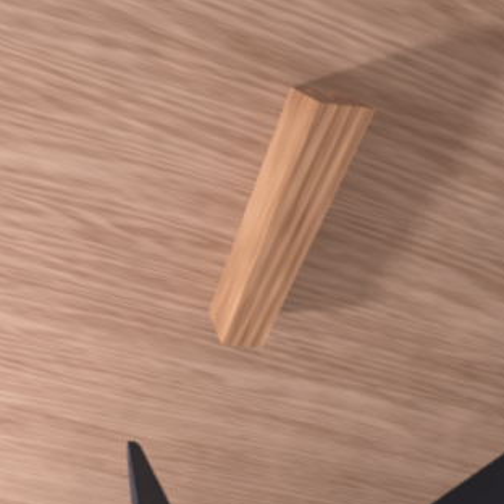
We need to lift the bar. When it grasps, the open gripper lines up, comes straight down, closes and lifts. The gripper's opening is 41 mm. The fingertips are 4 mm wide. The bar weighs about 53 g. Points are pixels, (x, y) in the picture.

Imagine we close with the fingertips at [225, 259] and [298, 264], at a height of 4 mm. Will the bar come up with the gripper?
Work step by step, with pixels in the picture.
Way in: clear.
The fingers overlap it by 26 mm from their tips.
Width at the pads: 23 mm
Once gripped, the pads press on it head-on.
Weight: about 53 g
Center of mass: [274, 231], 24 mm horizontally from the middle of where it's gripped
The pads can hold that.
Answer: Yes
